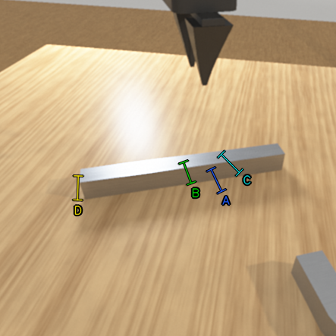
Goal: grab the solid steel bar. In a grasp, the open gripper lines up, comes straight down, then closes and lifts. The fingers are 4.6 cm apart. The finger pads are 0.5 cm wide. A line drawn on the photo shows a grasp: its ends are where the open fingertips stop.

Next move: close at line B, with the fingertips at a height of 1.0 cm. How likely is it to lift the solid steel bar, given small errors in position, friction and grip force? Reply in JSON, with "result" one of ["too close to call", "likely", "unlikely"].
{"result": "likely"}
